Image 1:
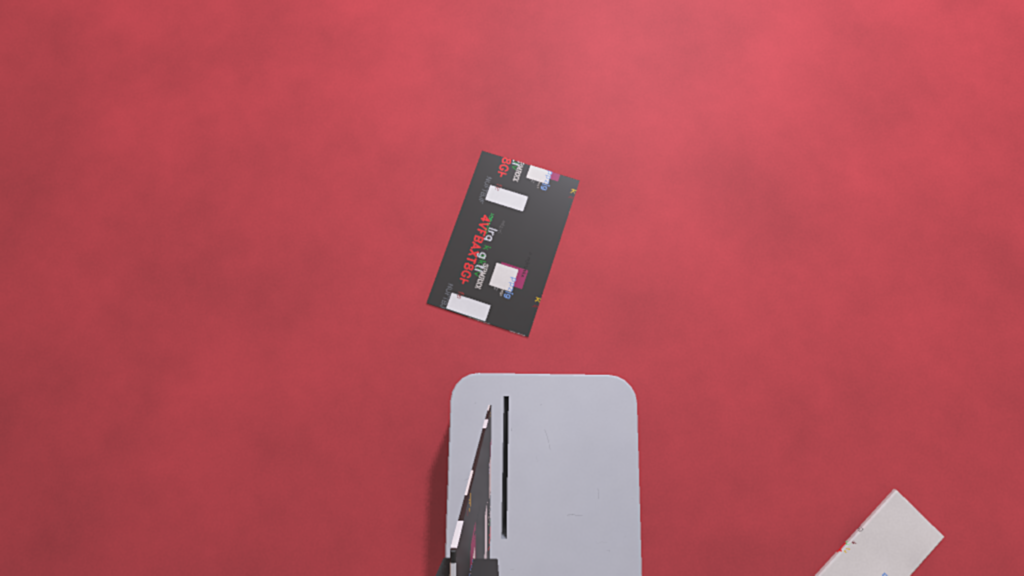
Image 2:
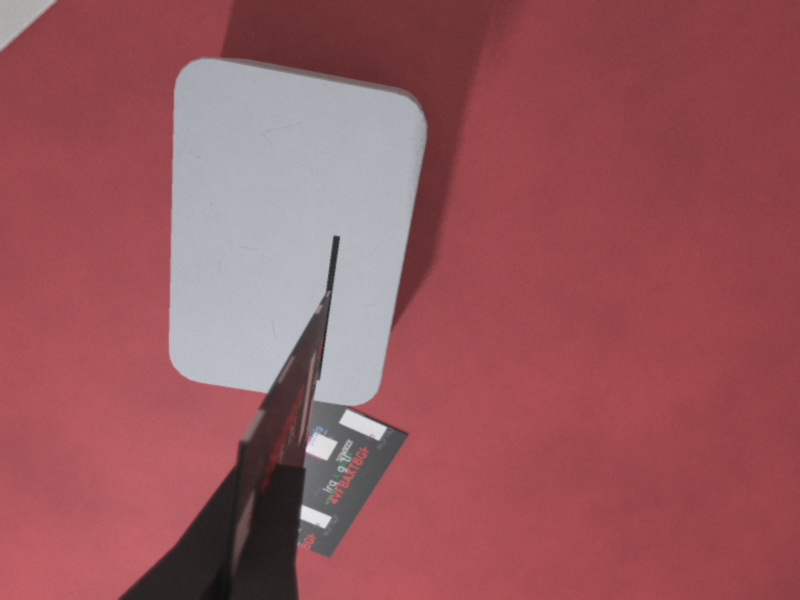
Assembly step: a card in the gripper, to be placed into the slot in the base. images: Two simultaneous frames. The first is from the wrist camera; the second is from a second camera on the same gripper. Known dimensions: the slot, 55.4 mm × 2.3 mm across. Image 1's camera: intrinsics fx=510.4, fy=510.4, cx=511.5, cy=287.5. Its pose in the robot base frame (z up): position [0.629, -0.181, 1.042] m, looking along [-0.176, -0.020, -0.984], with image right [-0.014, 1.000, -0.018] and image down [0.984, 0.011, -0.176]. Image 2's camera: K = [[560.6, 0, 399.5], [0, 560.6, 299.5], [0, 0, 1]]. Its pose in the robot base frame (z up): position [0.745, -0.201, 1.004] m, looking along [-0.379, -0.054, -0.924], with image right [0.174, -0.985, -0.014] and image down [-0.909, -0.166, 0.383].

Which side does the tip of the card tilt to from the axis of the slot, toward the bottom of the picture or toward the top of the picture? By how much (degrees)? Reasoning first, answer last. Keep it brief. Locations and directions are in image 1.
Tip at [489, 491]
30 mm back along its center line: [481, 540]
If it were straight, that would be at [482, 517]
The difference has a component of 23.8 px toward the bottom of the picture
At about 4.23 px/mm, that's 23.8 / 4.23 = 5.6 mm
Its rear end leans asin(5.6 / 30) = 11° that way, so its tip points toward the top of the picture
So: 11° up
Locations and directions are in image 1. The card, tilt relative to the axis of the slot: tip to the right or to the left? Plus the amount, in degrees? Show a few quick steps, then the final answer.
Tip at [489, 491]
30 mm back along its center line: [481, 540]
If it were straight, that would be at [482, 517]
The difference has a component of 0.1 px to the left
At about 3.96 px/mm, that's 0.1 / 3.96 = 0.0 mm
Its rear end leans asin(0.0 / 30) = 0° that way
So: 0°
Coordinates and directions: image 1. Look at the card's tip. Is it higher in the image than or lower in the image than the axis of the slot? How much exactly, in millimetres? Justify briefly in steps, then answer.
Tip at [489, 491], slot at [505, 465]
Gap along the axis ≈ 49.1 mm
Pushed straight in, it lands at [496, 465]
Its miss has a component of 0.7 px toward the top of the picture
Scale that way ≈ 2.58 px/mm
Offset = 0.7 / 2.58 = 0.3 mm
So: 0.3 mm higher
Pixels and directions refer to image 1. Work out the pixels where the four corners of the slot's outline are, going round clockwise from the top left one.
[503, 396], [508, 396], [506, 538], [501, 538]
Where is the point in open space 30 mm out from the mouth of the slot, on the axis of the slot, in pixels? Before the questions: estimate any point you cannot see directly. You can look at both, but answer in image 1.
[502, 480]
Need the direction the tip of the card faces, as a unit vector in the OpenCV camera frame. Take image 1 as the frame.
[0.02, -0.01, 1.00]
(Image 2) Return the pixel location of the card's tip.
[313, 388]
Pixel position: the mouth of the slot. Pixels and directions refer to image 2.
[326, 311]
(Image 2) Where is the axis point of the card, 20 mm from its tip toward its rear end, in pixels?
[302, 420]
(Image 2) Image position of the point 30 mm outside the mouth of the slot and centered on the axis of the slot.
[312, 352]
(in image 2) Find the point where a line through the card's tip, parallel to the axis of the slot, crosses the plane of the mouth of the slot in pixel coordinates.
[335, 313]
